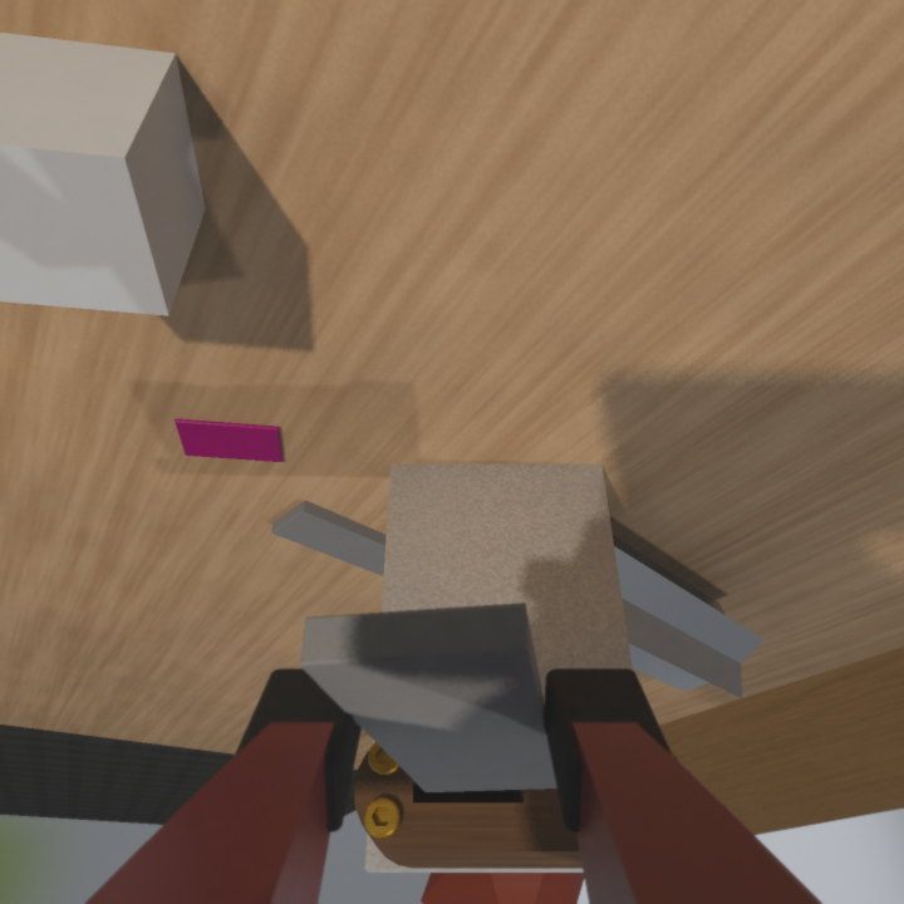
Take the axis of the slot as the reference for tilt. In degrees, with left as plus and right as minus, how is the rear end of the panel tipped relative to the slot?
+9°
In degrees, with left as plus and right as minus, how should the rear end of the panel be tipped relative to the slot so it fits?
-9°
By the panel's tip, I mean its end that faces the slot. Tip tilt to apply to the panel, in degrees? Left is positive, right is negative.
+9°
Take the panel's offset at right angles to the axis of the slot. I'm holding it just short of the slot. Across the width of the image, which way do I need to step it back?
To the left.
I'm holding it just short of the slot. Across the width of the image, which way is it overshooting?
To the right.
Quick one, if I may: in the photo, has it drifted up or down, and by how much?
Down, 4.0 mm
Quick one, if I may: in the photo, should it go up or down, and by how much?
Up, 4.0 mm
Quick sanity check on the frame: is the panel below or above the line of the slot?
Below
